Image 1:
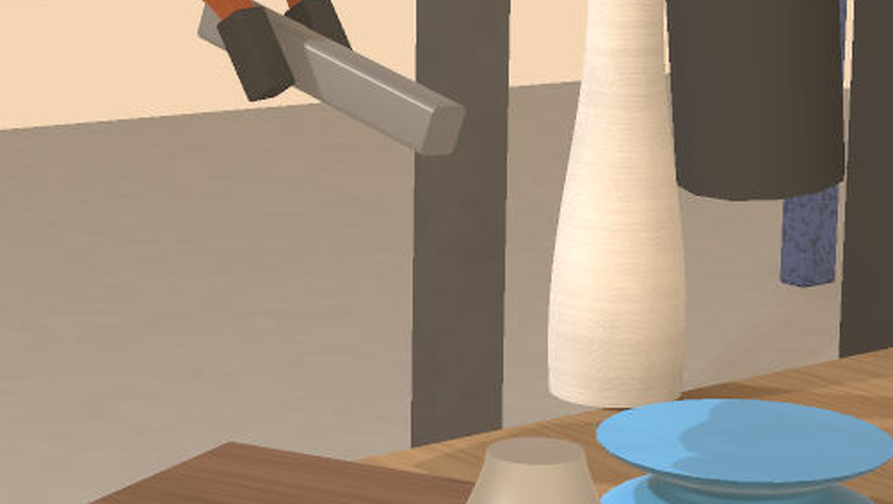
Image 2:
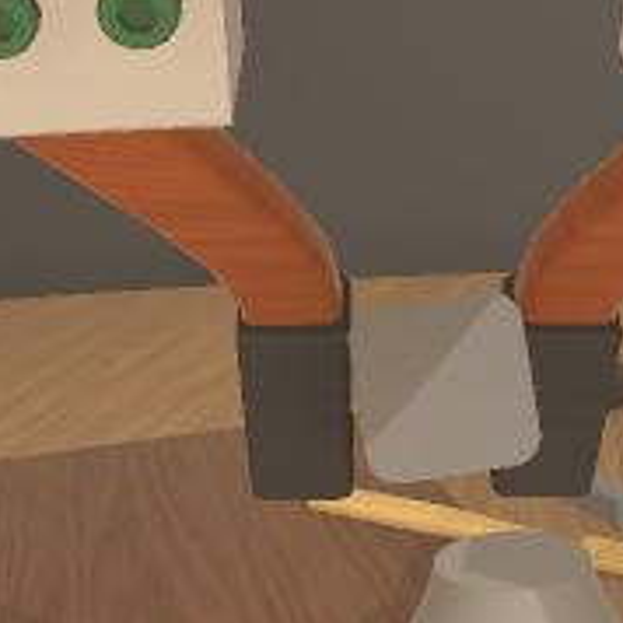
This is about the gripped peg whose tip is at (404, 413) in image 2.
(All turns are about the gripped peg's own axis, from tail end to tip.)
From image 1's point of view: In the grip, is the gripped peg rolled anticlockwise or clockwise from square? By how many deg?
8 deg clockwise
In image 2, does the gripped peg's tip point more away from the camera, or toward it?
Away
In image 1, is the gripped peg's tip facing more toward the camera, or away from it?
Toward
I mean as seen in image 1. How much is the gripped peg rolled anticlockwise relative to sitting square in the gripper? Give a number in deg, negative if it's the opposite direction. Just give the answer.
-8
